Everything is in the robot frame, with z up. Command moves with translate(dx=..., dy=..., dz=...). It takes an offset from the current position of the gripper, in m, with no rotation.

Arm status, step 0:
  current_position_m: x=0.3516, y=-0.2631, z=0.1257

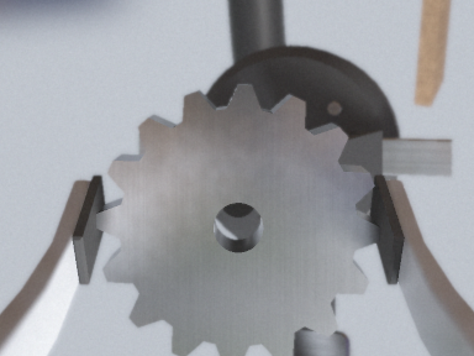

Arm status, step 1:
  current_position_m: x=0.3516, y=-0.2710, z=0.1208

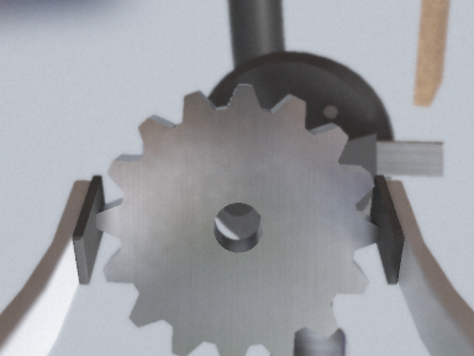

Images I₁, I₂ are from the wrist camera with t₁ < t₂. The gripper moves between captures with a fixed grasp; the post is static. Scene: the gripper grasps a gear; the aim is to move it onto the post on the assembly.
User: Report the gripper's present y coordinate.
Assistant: -0.2710
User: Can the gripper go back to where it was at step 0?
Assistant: translate(dx=0.0000, dy=0.0079, dz=0.0049)
